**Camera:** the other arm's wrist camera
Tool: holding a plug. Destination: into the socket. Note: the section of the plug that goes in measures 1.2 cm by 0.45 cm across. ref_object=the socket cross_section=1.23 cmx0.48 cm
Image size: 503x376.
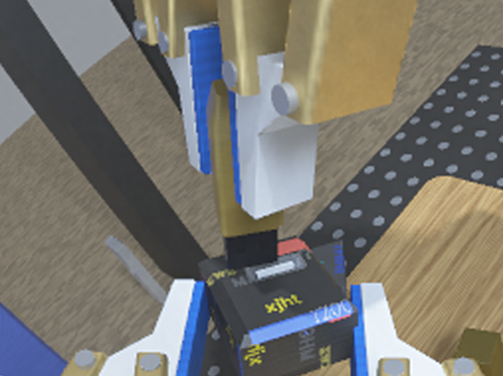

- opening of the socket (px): (275, 267)
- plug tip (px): (251, 260)
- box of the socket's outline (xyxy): [248, 255, 303, 279]
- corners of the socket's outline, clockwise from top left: (248, 268), (295, 255), (303, 265), (255, 279)
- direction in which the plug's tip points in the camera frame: [-0.02, 0.77, 0.63]
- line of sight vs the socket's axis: 53.5 deg
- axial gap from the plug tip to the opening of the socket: 3 mm
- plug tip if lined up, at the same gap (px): (275, 256)
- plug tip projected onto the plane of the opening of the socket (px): (252, 271)
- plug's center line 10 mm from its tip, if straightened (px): (247, 225)
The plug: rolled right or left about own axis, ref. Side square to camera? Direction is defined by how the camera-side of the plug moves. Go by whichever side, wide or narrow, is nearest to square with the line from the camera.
right
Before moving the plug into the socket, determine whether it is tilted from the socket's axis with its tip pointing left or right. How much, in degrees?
left, 2.1 deg
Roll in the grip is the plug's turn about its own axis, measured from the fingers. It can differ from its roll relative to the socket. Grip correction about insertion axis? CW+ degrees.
-18.9°
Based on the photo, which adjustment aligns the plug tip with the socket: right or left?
right
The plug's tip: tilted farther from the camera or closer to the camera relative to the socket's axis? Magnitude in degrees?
farther, 5.7 deg
